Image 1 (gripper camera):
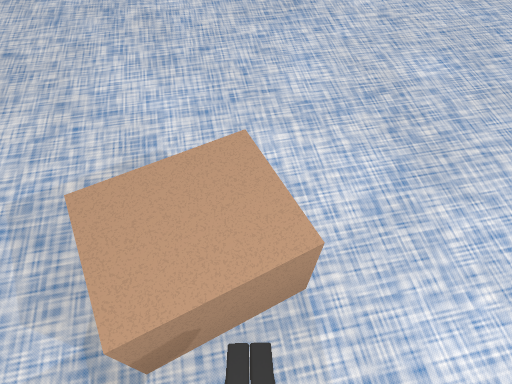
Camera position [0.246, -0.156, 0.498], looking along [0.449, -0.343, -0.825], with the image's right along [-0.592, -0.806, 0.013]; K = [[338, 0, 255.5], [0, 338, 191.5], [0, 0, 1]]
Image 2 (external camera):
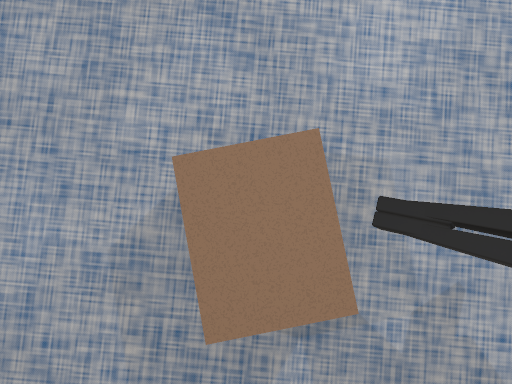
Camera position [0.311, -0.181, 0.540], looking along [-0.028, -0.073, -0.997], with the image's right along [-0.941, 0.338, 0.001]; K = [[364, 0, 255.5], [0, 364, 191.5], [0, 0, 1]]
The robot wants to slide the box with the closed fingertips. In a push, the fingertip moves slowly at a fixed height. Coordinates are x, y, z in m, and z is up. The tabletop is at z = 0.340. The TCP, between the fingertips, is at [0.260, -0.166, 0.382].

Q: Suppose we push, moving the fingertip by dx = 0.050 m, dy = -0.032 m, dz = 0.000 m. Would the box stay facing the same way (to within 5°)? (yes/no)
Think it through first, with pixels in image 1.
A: The push goes from [249, 358] to [242, 198].
In image 1, it goes mostly up.
The center of mass is at [197, 247]. Projected to the push's height, it's at [192, 227].
The push's line passes right of the center of mass.
Pushing up, right of the center of mass, turns it counterclockwise.
Answer: no

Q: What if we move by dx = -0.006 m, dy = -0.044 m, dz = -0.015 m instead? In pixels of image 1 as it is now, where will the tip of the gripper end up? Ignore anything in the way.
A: [351, 302]

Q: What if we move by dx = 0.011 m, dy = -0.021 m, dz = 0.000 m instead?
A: [280, 291]

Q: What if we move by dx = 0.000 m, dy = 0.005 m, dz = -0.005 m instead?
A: [236, 371]

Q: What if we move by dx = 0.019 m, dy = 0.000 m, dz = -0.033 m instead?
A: [222, 329]

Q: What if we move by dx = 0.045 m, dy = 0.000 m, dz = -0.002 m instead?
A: [179, 252]

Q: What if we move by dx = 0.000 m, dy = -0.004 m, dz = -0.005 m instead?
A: [260, 352]

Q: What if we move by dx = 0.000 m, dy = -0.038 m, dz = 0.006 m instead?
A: [342, 281]
